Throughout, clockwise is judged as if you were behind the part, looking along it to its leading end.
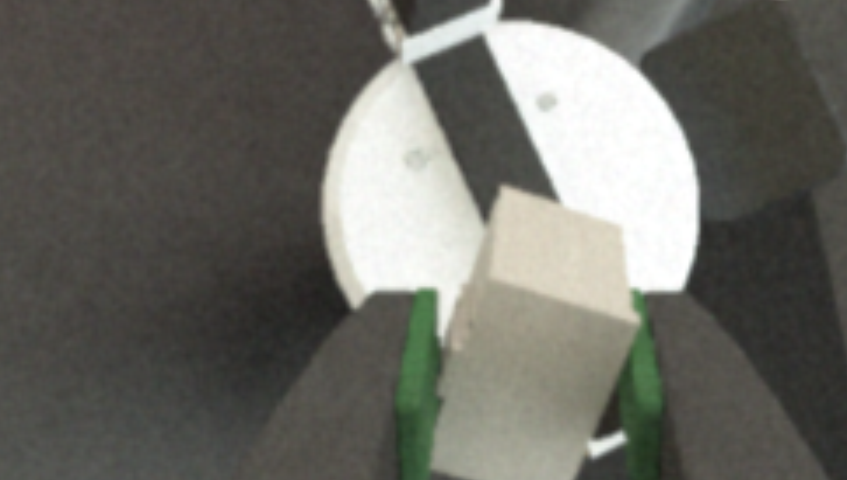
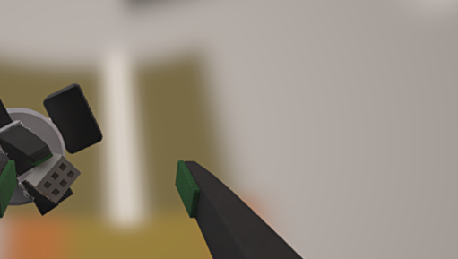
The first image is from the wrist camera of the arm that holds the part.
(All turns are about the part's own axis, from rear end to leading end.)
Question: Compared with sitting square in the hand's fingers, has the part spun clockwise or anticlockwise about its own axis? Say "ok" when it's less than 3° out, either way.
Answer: Clockwise
